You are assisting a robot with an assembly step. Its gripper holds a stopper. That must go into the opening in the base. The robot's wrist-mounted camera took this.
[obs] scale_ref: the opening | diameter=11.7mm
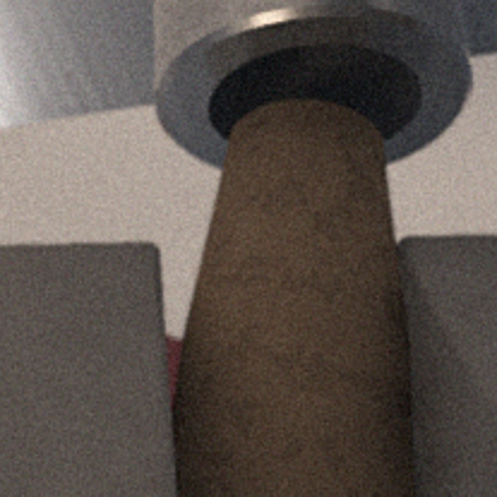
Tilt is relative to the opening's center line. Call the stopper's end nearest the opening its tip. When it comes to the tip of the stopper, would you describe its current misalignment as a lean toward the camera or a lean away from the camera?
Away

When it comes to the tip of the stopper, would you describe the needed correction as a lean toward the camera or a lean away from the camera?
Toward

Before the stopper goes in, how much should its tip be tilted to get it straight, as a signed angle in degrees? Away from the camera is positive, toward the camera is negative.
-5°

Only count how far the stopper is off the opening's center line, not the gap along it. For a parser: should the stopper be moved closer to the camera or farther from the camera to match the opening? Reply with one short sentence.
It should be moved closer to the camera.

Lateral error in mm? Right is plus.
-0.7 mm

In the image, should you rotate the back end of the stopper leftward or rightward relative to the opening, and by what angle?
Rightward, 6°
